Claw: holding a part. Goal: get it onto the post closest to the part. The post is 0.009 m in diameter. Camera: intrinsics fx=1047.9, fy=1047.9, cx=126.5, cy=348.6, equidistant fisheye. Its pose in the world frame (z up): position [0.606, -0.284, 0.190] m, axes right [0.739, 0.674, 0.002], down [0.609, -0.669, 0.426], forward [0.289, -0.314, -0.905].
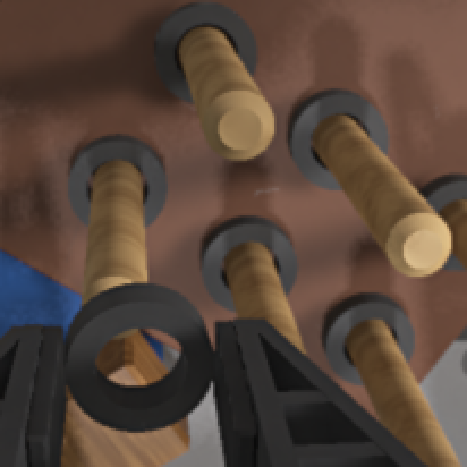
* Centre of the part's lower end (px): (136, 347)
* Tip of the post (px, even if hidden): (114, 313)
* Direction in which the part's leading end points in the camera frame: [-0.08, -0.47, 0.88]
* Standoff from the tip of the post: 7.3 mm
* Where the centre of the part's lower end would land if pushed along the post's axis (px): (136, 323)
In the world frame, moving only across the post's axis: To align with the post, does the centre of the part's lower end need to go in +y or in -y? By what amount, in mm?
-y, 0.8 mm
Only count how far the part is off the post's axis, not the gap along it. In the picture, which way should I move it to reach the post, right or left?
left
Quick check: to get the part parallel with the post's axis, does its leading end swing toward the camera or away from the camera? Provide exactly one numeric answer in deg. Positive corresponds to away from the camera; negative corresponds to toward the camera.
3
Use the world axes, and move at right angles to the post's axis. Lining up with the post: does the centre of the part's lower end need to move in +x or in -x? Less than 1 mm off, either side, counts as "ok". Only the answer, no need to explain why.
-x
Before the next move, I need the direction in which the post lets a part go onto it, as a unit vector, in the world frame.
[0.00, 0.00, -1.00]
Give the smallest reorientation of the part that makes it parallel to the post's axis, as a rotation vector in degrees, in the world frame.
[1, -6, 0]
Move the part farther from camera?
No
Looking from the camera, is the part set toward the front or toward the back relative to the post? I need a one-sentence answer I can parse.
It is set toward the back.
